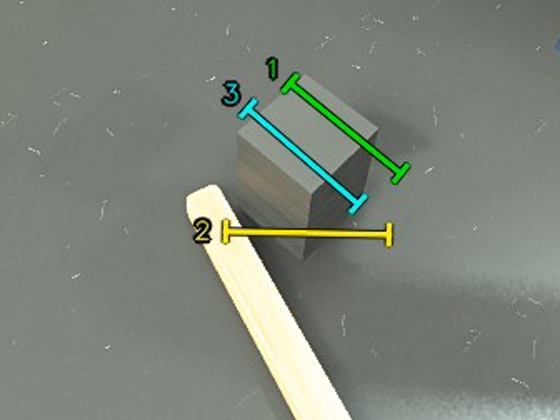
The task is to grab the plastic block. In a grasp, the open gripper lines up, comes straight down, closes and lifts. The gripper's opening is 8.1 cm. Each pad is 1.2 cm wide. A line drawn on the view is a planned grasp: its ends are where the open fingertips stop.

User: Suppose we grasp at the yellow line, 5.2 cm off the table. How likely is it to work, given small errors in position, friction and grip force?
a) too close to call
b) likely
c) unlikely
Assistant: c
